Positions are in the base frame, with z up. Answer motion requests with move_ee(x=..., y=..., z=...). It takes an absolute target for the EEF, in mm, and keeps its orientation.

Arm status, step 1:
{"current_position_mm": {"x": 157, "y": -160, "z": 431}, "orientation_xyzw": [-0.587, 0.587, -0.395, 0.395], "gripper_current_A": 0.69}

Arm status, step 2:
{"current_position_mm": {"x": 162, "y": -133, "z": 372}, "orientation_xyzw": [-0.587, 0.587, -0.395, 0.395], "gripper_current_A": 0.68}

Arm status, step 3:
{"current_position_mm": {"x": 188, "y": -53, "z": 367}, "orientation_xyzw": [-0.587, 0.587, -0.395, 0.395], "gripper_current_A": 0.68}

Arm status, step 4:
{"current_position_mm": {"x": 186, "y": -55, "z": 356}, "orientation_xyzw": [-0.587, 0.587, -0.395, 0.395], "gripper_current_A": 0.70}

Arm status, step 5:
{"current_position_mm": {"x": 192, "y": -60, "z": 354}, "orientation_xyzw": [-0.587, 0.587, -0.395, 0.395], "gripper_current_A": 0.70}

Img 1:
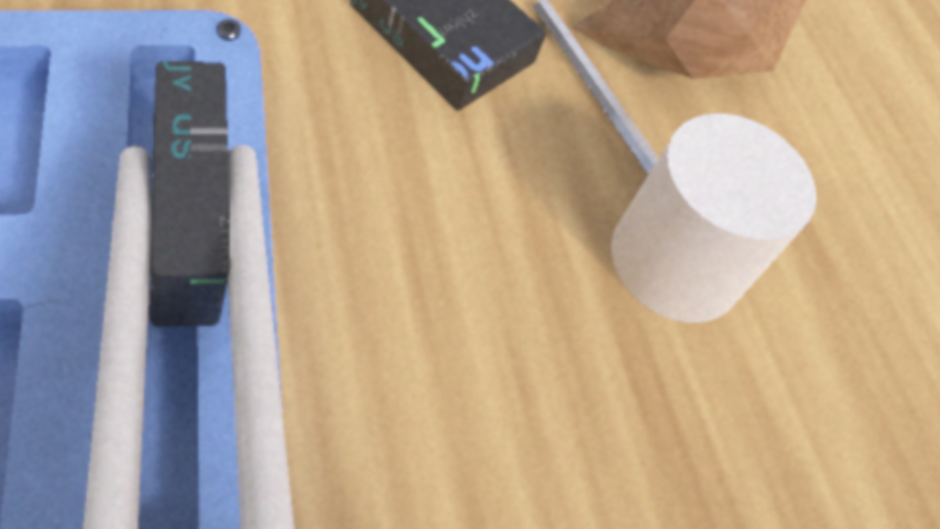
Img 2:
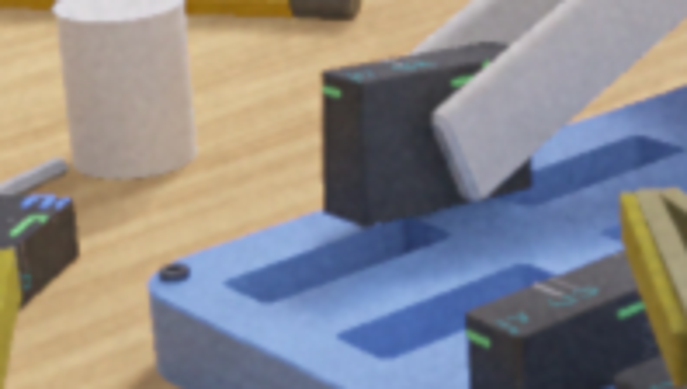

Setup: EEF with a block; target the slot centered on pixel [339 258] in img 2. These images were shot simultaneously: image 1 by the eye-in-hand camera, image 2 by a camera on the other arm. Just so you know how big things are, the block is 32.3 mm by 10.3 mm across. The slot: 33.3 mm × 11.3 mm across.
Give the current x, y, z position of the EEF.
{"x": 192, "y": -60, "z": 354}
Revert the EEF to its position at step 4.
move_ee(x=186, y=-55, z=356)
